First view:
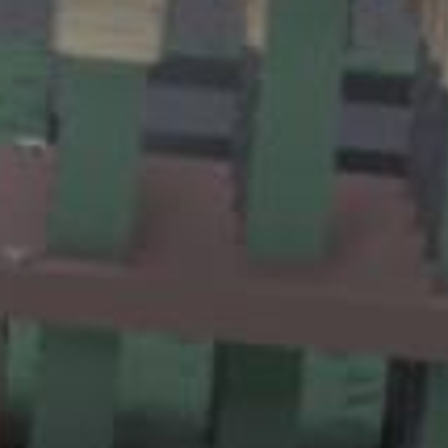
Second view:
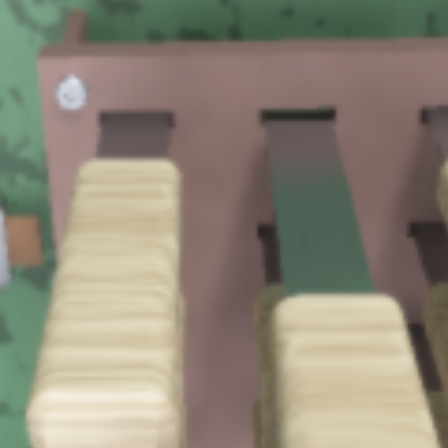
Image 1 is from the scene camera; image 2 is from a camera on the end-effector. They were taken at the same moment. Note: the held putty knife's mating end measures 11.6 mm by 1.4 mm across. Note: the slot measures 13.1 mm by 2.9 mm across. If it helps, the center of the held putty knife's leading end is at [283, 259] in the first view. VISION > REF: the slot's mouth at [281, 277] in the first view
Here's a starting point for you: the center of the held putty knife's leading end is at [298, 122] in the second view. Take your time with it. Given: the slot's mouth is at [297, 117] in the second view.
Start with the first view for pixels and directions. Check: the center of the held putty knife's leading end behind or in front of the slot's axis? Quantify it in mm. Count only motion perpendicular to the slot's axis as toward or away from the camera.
0.0 mm

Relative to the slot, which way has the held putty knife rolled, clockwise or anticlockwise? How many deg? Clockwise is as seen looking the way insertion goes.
0°
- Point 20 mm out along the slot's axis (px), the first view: [295, 140]
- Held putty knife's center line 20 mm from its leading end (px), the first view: [296, 122]
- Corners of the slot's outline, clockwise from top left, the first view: [235, 270], [327, 279], [328, 283], [236, 275]
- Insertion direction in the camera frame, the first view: [-0.09, 1.00, 0.03]
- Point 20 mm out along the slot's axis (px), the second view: [305, 161]
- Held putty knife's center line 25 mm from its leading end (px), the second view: [308, 179]
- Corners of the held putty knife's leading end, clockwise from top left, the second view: [265, 120], [331, 119], [331, 123], [265, 124]
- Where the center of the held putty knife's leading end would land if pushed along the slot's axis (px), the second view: [297, 117]
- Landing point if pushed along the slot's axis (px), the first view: [281, 277]

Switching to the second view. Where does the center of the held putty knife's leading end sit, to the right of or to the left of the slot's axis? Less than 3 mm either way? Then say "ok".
ok
